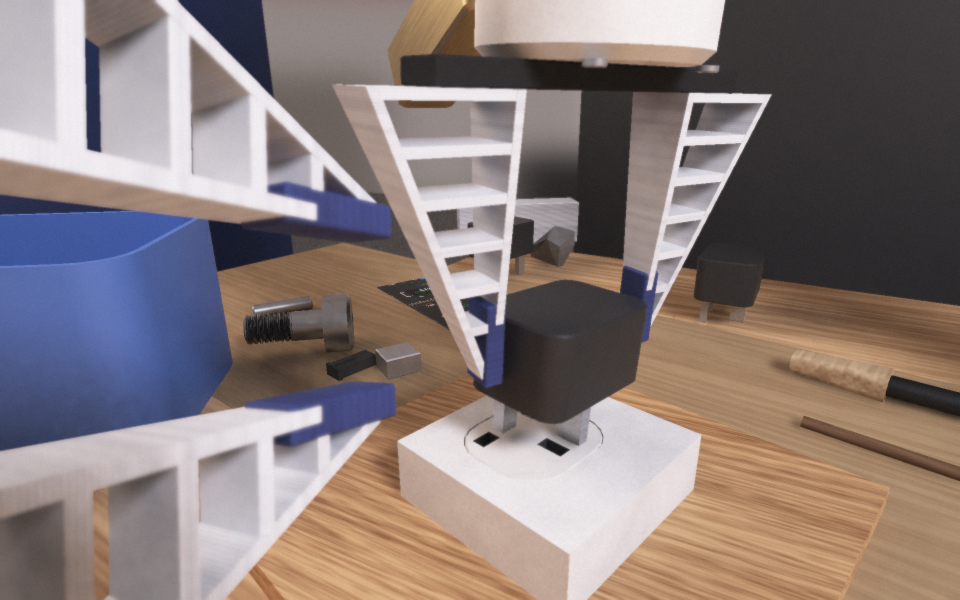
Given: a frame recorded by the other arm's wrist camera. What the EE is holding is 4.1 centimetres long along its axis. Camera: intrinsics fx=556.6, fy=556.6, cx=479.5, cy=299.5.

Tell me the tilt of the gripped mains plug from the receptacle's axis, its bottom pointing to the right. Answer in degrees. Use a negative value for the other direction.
-4
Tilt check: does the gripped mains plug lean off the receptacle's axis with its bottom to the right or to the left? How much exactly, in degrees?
Left, 4°
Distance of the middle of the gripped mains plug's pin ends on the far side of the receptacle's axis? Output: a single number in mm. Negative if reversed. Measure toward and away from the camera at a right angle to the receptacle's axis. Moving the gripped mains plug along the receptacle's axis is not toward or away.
3
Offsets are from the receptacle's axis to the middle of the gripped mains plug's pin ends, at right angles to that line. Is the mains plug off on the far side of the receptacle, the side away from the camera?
Yes
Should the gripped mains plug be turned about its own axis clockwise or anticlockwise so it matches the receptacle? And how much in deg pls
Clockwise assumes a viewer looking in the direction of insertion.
Clockwise, 1°
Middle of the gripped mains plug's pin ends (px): (551, 428)
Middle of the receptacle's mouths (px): (533, 437)
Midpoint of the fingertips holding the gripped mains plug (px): (564, 356)
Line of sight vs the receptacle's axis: 57°
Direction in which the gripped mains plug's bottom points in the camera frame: [-0.06, 0.95, 0.32]
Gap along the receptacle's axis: 1 mm
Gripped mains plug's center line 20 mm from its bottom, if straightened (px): (553, 370)
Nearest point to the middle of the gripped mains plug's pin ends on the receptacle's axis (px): (534, 433)
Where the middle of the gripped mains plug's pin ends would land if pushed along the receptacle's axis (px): (550, 432)
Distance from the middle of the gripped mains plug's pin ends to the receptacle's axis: 6 mm
